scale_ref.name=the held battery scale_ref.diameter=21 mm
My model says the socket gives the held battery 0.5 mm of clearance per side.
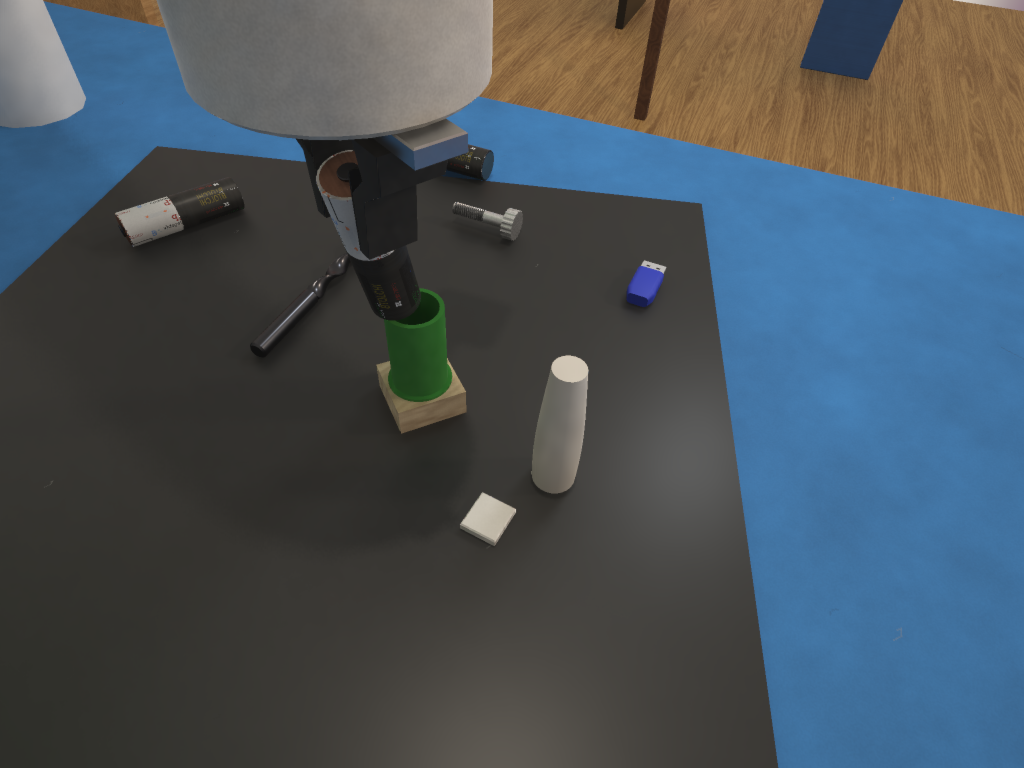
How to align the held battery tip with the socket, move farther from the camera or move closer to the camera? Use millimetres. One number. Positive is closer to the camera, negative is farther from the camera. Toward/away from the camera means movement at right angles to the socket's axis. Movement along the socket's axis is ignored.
-3
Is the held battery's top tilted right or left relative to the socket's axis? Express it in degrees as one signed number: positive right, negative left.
-8
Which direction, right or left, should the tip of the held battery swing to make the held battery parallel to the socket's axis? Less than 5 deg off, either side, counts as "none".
left
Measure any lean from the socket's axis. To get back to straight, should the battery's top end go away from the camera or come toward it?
Away
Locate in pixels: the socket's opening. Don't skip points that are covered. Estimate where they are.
(413, 307)
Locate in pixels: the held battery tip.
(395, 299)
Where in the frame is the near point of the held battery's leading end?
(398, 320)
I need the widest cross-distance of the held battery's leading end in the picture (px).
52 px
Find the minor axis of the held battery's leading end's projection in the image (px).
42 px
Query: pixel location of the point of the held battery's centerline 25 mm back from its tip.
(381, 261)
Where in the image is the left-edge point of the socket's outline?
(387, 309)
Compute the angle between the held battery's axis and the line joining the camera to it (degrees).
36 deg
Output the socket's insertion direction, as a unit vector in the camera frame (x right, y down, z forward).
[-0.04, 0.67, 0.74]
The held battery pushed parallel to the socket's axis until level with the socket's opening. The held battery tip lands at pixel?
(397, 314)
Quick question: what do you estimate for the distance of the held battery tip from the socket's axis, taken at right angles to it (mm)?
8 mm
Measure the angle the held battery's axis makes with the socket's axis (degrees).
17 deg
